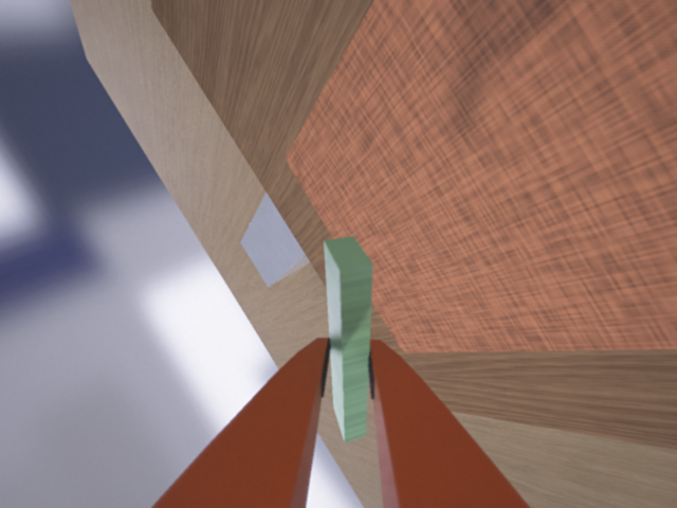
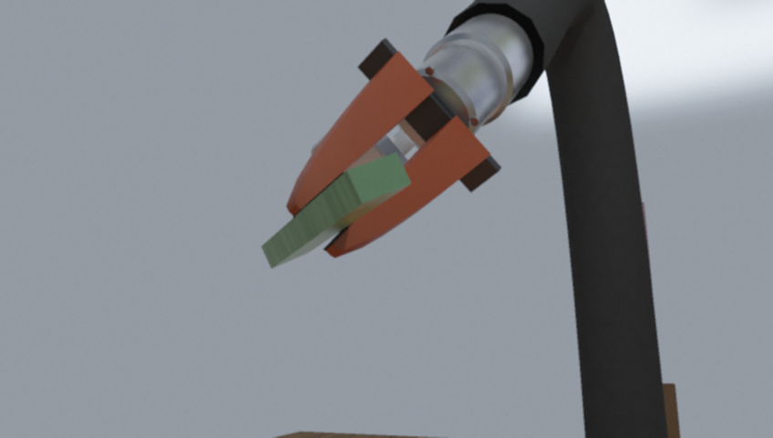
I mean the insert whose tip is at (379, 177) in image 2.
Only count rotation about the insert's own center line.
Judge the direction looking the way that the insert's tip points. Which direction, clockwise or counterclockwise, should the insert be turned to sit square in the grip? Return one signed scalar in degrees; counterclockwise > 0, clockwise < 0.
-19
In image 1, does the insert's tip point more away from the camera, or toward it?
away
